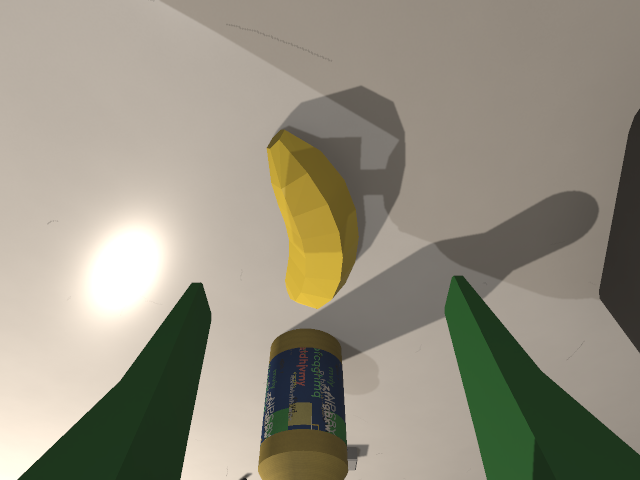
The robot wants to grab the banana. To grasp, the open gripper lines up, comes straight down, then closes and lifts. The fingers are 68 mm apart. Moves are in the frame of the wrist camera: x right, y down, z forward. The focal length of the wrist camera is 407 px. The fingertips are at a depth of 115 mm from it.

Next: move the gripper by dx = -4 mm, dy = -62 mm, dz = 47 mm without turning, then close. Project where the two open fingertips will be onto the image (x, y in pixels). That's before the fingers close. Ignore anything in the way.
[228, 125] and [399, 119]

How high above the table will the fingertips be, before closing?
17 mm

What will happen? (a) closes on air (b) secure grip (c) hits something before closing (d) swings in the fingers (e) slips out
a

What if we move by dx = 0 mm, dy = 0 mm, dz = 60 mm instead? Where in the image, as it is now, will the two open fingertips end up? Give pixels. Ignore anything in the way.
[245, 278] and [404, 274]

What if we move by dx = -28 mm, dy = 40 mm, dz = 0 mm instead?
[107, 441] and [347, 435]

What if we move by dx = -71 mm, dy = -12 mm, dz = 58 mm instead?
[77, 250] and [237, 246]

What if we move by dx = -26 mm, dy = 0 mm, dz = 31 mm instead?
[159, 286] and [348, 281]
